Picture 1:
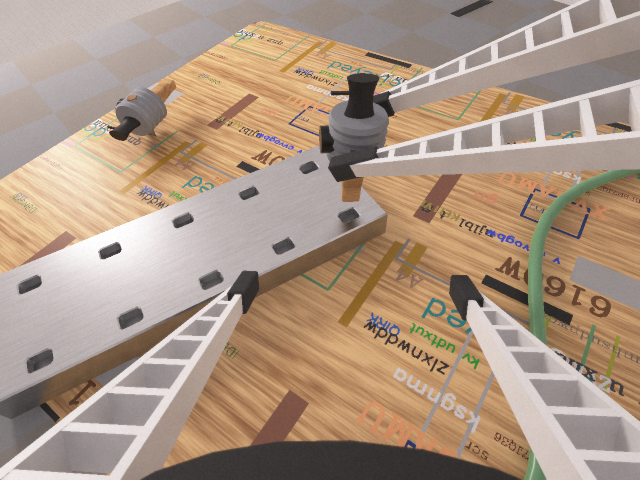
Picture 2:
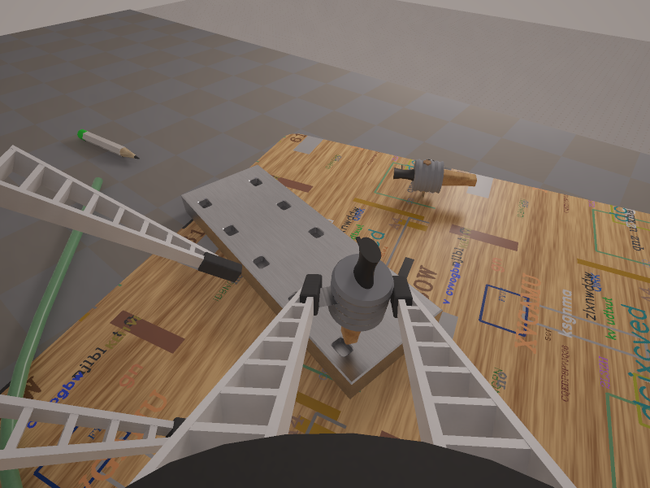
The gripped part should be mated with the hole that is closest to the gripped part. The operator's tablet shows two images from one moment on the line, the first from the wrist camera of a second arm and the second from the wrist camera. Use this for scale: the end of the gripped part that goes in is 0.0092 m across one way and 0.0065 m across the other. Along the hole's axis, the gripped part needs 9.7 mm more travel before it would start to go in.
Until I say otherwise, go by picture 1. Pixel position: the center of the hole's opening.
[348, 214]
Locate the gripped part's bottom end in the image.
[349, 197]
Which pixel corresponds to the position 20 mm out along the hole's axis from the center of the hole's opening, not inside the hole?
[349, 187]
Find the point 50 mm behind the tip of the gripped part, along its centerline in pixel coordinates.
[359, 107]
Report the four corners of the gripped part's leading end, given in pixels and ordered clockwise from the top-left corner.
[340, 193], [357, 193], [359, 201], [342, 202]
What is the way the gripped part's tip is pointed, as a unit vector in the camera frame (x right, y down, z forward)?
[-0.03, 0.66, 0.75]
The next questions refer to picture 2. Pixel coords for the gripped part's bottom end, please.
[349, 335]
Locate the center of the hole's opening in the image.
[342, 346]
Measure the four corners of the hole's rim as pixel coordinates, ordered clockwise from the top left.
[330, 343], [341, 335], [354, 349], [343, 357]
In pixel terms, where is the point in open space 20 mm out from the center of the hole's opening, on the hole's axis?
[343, 323]
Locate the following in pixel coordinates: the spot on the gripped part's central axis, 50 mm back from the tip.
[364, 271]
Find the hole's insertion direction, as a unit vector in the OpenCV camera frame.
[0.00, 0.72, 0.69]
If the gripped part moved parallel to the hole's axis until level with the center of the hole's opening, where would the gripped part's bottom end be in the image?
[348, 346]
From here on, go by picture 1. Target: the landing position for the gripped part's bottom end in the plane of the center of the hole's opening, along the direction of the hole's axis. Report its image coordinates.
[349, 210]
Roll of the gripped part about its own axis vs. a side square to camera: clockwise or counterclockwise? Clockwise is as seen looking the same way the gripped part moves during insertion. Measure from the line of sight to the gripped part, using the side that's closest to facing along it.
Counterclockwise
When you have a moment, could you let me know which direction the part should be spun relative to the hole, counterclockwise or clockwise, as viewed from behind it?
Counterclockwise
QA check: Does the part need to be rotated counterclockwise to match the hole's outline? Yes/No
Yes
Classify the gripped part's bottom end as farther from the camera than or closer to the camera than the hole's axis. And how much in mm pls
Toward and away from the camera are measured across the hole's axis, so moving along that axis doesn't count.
Farther, 3.0 mm
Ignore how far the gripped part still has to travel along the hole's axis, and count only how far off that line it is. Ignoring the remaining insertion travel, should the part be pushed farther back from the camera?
No.
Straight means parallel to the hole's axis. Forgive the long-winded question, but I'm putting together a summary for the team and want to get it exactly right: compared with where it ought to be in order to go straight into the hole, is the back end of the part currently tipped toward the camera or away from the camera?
Away
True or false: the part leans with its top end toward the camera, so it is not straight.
False
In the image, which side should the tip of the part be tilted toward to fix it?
Right
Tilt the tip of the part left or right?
Right
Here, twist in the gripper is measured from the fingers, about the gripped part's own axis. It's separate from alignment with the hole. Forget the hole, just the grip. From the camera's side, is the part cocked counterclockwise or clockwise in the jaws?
counterclockwise
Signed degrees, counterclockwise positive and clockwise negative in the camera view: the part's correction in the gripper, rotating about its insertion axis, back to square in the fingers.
-18°
